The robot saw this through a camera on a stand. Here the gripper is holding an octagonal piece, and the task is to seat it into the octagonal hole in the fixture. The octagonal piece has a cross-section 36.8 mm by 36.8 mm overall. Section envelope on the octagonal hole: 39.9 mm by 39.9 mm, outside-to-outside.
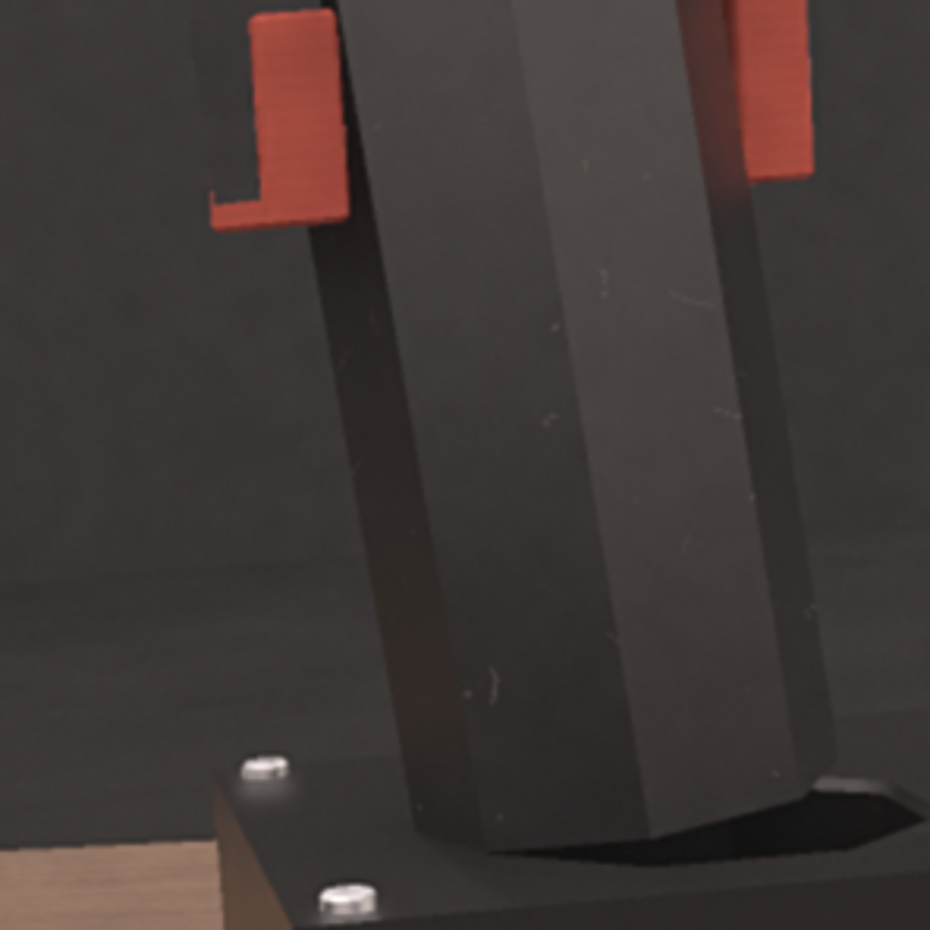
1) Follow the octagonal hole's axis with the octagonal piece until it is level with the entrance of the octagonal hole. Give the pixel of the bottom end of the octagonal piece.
(626, 819)
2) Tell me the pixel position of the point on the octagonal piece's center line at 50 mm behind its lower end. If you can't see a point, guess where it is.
(537, 271)
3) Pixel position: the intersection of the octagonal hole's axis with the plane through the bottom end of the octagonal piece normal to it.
(694, 793)
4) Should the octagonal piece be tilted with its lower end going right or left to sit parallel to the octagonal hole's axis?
Left
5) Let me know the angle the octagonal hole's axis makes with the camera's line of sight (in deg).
79°
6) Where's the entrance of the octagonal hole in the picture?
(695, 816)
